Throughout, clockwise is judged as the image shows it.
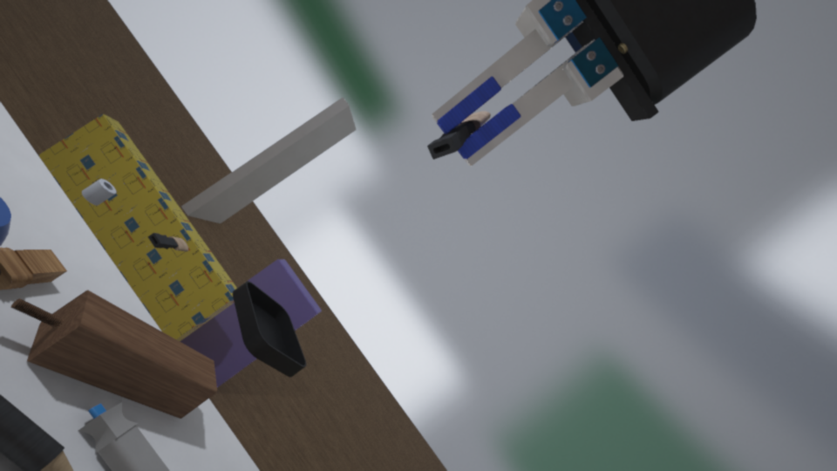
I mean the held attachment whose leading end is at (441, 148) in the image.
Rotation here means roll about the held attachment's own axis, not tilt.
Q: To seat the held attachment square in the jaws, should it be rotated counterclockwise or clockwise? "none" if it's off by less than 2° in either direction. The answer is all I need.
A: Counterclockwise
